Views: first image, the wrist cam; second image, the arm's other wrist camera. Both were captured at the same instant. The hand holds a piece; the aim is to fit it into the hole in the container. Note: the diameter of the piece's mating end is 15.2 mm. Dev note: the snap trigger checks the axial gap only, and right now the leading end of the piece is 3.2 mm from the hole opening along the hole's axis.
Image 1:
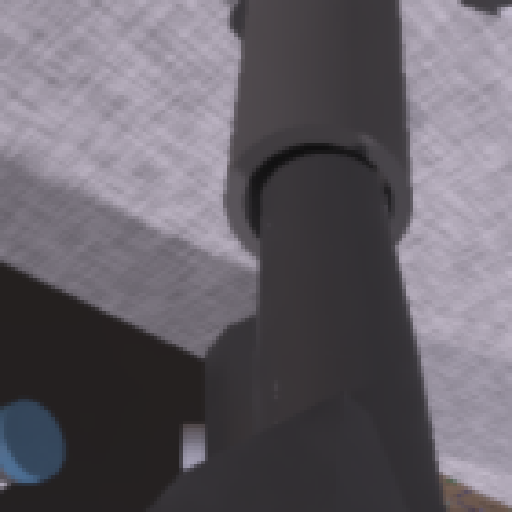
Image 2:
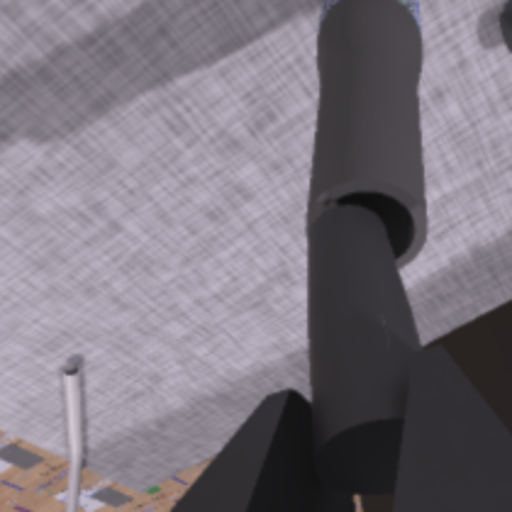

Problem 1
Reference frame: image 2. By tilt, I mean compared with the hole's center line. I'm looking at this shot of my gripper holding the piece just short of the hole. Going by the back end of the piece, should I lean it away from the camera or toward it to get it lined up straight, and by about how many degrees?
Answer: Away from the camera, 3°
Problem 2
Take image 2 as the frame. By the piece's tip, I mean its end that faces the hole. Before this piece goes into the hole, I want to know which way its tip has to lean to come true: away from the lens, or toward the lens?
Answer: Toward the lens
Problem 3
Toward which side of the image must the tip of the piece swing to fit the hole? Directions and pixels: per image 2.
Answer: Right
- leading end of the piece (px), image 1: x=322, y=201
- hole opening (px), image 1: x=318, y=207
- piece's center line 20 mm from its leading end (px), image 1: x=336, y=358
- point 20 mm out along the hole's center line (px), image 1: x=314, y=341
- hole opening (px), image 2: x=366, y=231
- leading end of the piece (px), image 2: x=347, y=238
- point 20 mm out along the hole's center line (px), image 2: x=365, y=320
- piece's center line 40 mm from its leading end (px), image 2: x=379, y=441
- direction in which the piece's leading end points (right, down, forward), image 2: [-0.13, -0.75, 0.65]
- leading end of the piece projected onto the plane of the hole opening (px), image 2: x=347, y=225
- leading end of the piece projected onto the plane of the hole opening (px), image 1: x=323, y=181
